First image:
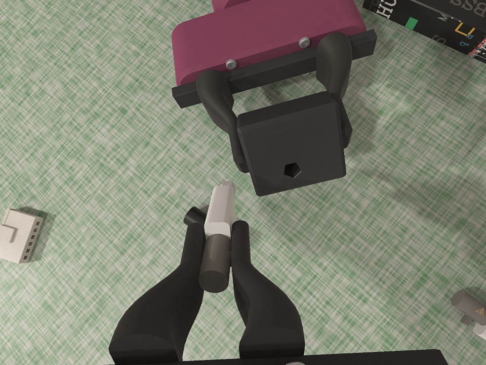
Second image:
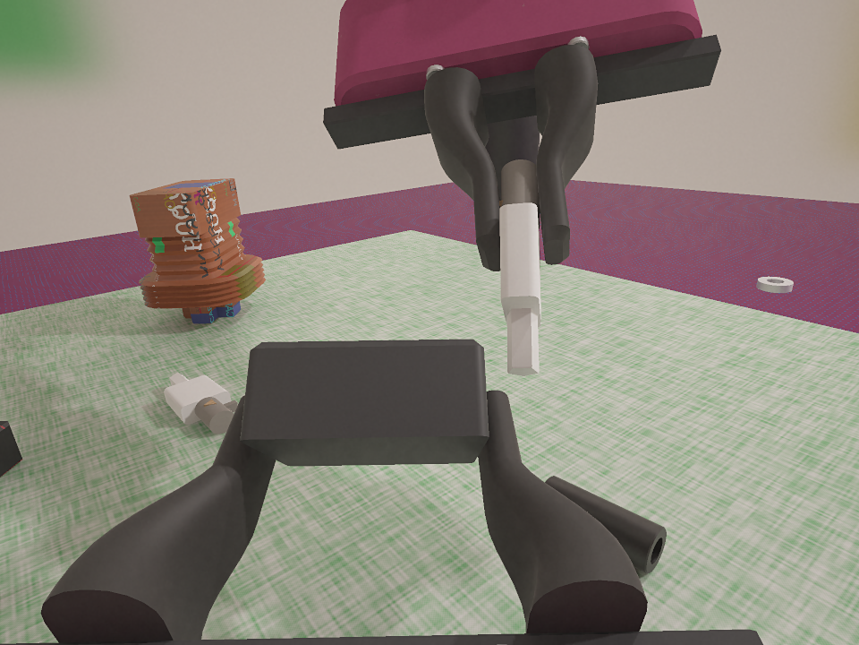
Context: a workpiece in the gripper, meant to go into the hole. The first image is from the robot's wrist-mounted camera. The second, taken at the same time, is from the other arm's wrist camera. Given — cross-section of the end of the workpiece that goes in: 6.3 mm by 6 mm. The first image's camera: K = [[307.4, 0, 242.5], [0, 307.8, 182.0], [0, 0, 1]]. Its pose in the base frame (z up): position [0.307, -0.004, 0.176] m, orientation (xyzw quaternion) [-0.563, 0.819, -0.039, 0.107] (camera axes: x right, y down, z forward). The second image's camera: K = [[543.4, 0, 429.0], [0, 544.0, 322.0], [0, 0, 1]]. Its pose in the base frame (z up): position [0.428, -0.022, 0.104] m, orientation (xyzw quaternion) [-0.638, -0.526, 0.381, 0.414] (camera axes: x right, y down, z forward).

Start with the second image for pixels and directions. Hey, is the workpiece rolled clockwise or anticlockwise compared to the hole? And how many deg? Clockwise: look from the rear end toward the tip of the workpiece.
13° clockwise
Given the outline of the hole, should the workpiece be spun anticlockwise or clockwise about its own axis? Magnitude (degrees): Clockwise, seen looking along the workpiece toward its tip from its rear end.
13° anticlockwise
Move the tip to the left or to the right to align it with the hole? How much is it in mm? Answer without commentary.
26.5 mm left
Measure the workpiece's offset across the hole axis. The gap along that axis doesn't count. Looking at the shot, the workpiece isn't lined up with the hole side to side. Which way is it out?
Right
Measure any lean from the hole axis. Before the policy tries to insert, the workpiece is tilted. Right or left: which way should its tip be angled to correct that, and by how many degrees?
Right, 4 degrees
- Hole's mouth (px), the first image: [292, 170]
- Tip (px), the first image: [228, 186]
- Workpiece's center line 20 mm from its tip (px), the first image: [223, 217]
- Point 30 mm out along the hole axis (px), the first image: [306, 217]
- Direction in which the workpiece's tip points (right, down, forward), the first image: [0.04, -0.54, 0.84]
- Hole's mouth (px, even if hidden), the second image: [389, 375]
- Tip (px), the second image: [522, 371]
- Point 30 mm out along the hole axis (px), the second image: [390, 243]
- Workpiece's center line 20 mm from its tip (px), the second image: [521, 281]
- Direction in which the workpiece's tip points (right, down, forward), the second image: [-0.05, 0.93, -0.37]
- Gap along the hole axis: 0.4 mm
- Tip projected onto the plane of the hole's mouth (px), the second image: [523, 373]
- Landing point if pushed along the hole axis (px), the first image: [228, 185]
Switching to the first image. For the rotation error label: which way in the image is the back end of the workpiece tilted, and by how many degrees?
Left, 4°
